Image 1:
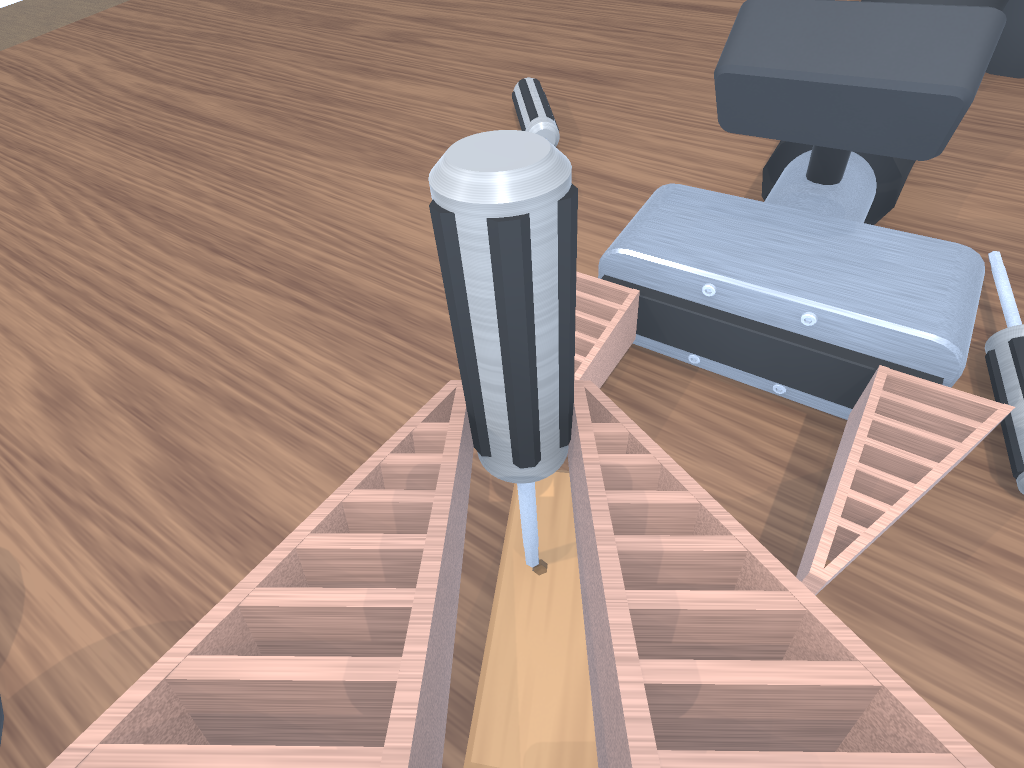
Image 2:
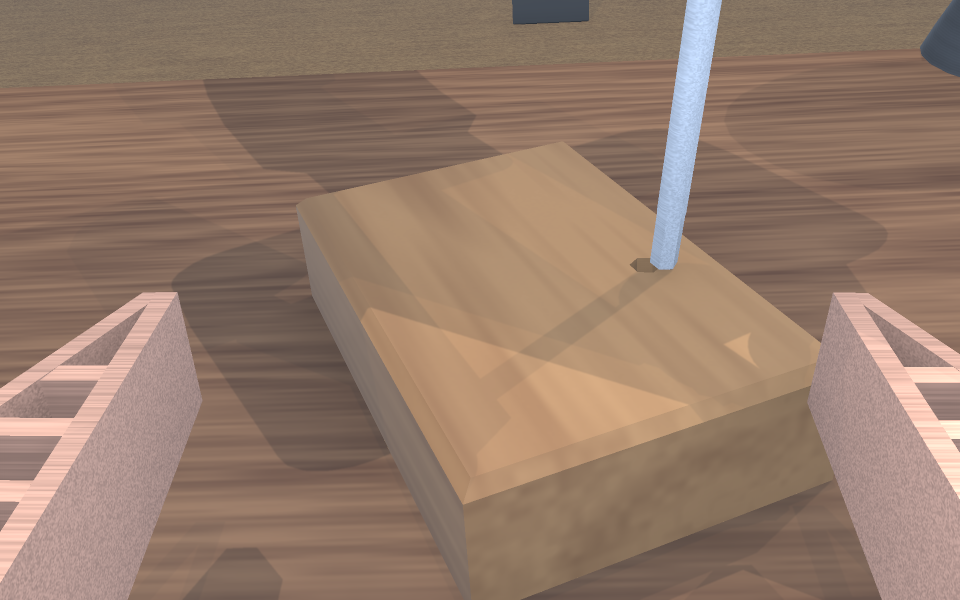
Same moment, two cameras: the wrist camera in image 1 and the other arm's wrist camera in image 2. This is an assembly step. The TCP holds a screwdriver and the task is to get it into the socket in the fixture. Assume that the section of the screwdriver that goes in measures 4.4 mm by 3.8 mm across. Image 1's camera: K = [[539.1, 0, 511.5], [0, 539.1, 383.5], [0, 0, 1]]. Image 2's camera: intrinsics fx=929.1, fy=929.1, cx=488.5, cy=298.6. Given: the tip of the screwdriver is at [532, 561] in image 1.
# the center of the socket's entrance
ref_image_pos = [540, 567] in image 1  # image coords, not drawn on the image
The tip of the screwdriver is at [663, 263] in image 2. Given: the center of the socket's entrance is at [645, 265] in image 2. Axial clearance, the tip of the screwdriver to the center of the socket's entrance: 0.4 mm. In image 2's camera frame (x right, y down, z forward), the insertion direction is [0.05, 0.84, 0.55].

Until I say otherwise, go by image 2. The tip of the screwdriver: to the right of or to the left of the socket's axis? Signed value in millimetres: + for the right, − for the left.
+3
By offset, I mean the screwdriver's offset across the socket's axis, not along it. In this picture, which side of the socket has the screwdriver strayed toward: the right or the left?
It has strayed toward the right.
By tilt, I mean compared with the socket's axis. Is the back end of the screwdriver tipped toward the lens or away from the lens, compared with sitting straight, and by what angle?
Toward the lens, 6°
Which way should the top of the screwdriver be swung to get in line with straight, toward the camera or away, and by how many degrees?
Away from the camera, 6°
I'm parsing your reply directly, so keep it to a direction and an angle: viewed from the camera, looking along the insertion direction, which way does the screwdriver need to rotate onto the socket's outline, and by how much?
clockwise 9°
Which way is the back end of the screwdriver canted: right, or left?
It's canted right.
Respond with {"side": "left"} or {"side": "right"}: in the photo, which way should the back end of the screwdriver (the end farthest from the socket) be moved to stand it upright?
{"side": "left"}
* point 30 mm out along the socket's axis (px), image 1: [534, 526]
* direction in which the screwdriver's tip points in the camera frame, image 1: [0.07, 0.71, 0.70]
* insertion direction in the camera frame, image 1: [0.09, 0.61, 0.79]
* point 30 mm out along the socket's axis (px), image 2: [654, 85]
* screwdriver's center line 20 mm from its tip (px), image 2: [680, 155]
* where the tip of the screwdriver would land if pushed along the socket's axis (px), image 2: [663, 265]
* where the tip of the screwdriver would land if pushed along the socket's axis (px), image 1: [532, 561]
